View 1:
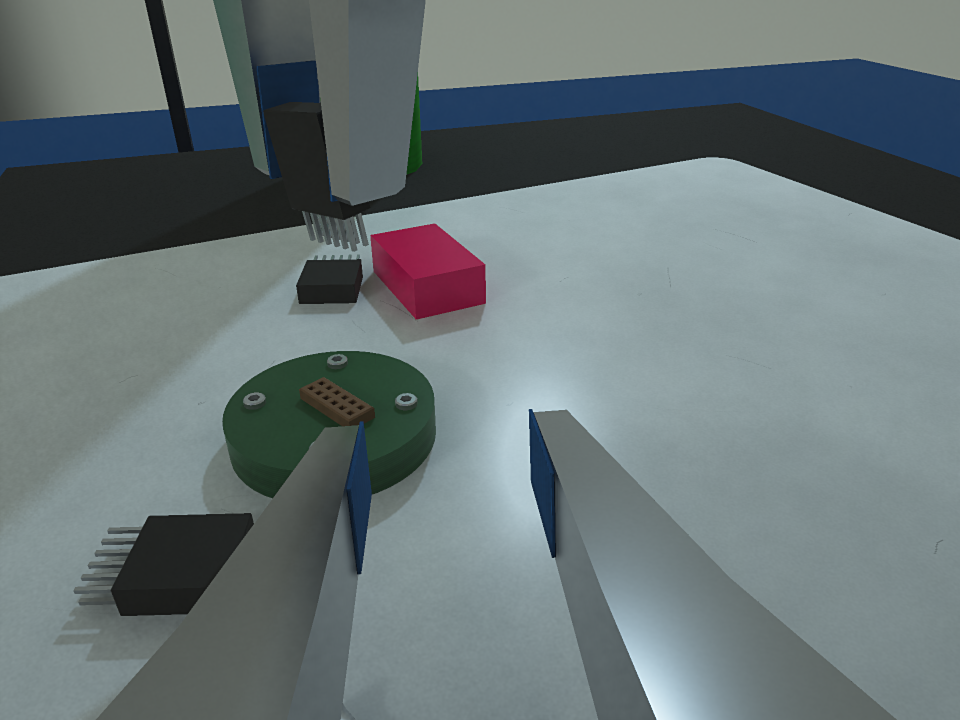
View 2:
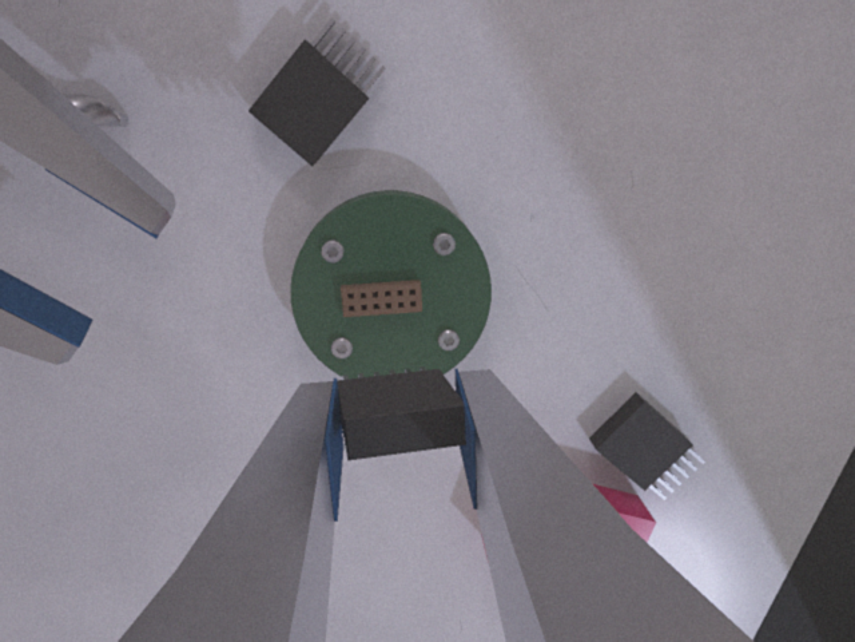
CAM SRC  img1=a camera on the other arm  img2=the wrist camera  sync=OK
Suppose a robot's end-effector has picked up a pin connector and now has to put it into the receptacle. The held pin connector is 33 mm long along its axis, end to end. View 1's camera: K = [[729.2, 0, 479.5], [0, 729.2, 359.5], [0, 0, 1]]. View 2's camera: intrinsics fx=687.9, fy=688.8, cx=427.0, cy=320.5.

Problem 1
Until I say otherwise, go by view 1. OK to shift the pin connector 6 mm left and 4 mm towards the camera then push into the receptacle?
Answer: Not yet. Tilt the pin connector's back end 8 deg right and 3 deg towards the camera, pivoting on its tip. Then make that move, and slide it straight in.
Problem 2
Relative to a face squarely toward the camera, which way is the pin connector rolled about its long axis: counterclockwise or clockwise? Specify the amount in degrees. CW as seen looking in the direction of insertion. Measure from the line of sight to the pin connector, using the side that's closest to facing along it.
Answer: 32 deg counterclockwise
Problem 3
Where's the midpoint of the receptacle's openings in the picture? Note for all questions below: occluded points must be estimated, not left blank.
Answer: (335, 397)
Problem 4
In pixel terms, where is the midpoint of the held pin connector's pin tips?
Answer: (338, 242)
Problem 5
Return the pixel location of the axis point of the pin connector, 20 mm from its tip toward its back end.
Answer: (317, 163)
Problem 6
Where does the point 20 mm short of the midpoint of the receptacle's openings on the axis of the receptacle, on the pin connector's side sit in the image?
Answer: (327, 333)
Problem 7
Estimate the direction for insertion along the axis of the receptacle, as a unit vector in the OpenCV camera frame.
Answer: [0.01, 0.85, 0.52]
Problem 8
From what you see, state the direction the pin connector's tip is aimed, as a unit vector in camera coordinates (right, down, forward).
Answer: [0.15, 0.85, 0.50]
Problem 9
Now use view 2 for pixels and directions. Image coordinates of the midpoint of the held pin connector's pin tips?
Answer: (384, 380)
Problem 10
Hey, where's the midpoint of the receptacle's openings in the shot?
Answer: (381, 300)
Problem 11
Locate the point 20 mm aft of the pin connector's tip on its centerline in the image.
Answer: (397, 409)
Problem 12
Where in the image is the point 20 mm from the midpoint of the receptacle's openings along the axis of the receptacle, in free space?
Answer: (382, 321)
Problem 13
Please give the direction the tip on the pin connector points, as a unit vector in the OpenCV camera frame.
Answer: [-0.18, -0.20, 0.96]
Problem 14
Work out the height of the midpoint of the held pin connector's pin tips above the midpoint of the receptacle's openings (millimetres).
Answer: 43
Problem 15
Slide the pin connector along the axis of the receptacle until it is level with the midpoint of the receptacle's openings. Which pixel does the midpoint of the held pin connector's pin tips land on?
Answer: (383, 323)
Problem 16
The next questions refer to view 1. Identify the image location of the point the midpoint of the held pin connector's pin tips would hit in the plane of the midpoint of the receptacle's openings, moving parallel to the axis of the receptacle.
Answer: (355, 387)
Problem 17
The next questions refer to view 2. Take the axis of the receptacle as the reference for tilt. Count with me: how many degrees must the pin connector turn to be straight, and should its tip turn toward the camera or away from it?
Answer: 5 degrees, toward the camera.
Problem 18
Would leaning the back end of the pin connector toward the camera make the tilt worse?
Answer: Yes
